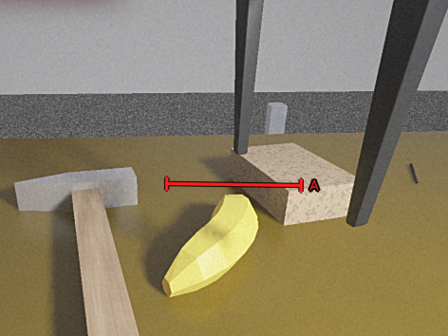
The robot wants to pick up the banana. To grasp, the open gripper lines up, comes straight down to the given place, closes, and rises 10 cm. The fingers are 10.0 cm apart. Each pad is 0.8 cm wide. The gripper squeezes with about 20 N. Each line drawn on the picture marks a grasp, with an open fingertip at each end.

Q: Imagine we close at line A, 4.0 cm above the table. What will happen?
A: The fingers miss it, and close on air.
